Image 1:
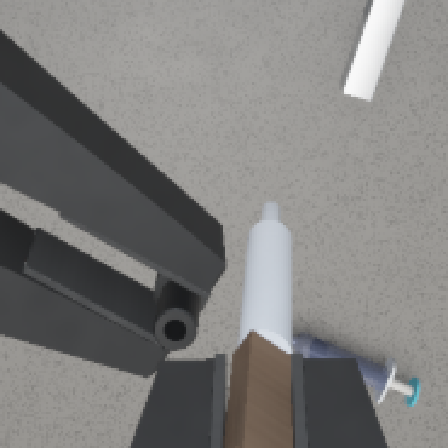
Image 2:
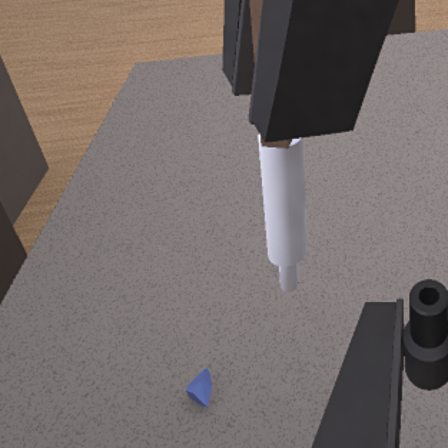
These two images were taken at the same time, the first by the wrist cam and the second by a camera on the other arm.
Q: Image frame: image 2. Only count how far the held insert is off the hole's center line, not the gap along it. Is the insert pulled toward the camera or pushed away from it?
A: pushed
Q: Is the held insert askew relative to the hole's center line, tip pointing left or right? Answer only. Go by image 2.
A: left
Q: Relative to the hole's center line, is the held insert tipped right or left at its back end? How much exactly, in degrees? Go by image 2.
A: 5 degrees right
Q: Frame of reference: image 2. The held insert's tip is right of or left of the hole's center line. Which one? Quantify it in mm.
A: 29 mm left
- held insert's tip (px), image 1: [271, 210]
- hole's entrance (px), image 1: [175, 330]
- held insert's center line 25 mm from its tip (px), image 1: [267, 291]
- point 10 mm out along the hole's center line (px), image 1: [169, 363]
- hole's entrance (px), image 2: [429, 295]
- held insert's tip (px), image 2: [289, 284]
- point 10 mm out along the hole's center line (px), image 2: [428, 262]
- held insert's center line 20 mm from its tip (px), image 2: [285, 215]
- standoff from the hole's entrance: 1 mm
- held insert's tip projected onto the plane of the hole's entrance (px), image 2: [290, 287]
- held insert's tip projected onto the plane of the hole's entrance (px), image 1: [271, 208]
